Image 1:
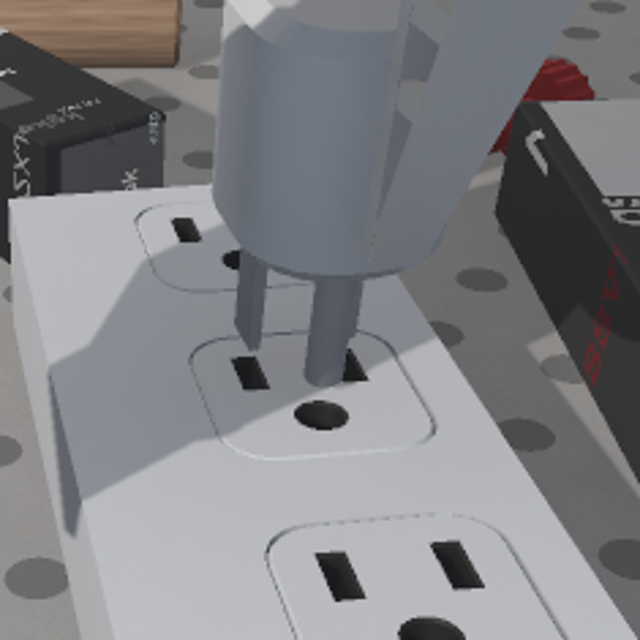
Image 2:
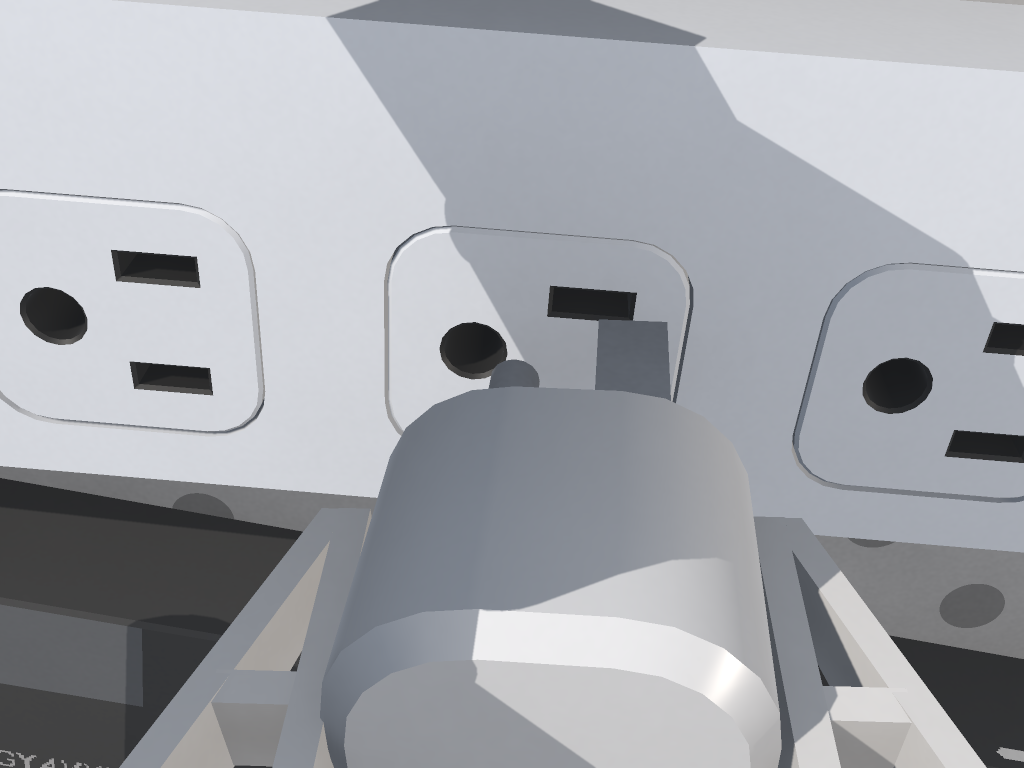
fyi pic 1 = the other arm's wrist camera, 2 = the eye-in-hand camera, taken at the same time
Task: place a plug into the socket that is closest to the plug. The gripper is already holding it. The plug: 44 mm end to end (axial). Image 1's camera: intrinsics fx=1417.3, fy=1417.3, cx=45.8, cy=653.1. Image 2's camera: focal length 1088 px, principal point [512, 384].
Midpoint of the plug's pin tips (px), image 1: [307, 354]
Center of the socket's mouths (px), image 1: [309, 390]
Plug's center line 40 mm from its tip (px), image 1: [348, 28]
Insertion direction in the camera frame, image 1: [0.02, 0.75, 0.67]
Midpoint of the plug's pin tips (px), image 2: [576, 379]
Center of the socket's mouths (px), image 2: [533, 356]
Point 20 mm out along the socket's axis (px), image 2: [522, 487]
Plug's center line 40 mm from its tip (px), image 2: [548, 716]
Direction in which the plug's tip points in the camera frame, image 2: [0.09, -0.56, 0.82]
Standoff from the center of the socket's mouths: 3 mm
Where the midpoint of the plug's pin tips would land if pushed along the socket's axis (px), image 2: [576, 365]
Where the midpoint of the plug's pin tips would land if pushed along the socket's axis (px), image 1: [305, 372]

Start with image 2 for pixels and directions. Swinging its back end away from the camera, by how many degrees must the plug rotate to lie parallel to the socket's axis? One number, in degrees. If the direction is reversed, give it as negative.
0.1

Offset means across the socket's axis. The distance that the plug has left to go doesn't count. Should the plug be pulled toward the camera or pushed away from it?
pulled

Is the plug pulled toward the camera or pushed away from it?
pushed

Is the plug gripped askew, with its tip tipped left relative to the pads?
No

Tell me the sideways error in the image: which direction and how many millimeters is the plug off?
Right, 4 mm

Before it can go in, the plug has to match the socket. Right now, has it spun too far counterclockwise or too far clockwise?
counterclockwise

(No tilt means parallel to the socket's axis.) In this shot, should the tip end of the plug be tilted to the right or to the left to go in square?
It should be tilted to the left.

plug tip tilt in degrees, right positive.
2.1

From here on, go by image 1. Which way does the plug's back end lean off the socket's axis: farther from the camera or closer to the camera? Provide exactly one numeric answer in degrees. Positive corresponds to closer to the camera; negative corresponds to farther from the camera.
2.0

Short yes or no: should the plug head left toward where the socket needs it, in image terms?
No
